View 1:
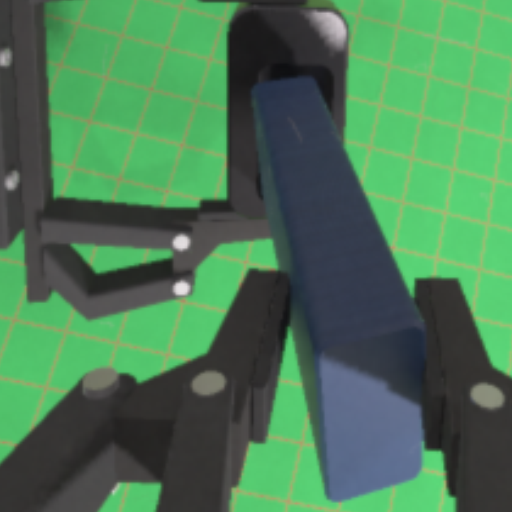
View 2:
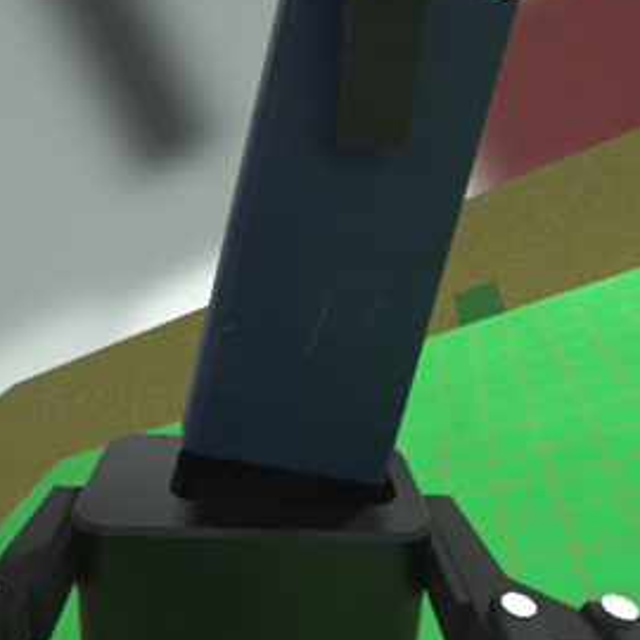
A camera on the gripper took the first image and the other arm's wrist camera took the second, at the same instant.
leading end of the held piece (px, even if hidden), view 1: (287, 138)
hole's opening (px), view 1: (294, 135)
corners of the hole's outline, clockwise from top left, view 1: (258, 63), (334, 64), (329, 202), (256, 204)
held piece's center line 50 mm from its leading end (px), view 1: (325, 260)
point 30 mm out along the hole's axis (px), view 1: (298, 174)
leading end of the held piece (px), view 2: (279, 452)
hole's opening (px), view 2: (282, 471)
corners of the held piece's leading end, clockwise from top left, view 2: (184, 420), (358, 452), (383, 487), (185, 452)
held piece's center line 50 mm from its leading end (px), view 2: (345, 194)
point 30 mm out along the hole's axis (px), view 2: (288, 326)
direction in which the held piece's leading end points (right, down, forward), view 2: [-0.23, 0.96, 0.13]
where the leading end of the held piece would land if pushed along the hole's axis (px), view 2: (278, 476)
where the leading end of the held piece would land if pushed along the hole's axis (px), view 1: (287, 132)

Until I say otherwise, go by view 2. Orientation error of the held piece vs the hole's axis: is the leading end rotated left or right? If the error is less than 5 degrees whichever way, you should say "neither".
left

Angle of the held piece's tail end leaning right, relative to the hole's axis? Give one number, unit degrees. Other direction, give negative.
12

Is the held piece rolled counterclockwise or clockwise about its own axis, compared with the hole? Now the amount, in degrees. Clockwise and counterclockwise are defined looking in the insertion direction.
counterclockwise, 7 degrees

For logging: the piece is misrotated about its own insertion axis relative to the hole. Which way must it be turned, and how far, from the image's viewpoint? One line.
clockwise 7 degrees

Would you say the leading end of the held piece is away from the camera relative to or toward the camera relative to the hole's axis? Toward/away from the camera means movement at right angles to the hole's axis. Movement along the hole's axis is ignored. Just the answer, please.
toward

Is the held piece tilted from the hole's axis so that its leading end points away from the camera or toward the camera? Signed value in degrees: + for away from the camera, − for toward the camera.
-9

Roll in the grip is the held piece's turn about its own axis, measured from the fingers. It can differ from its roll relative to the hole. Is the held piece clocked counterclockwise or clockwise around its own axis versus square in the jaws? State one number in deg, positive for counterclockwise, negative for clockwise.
4
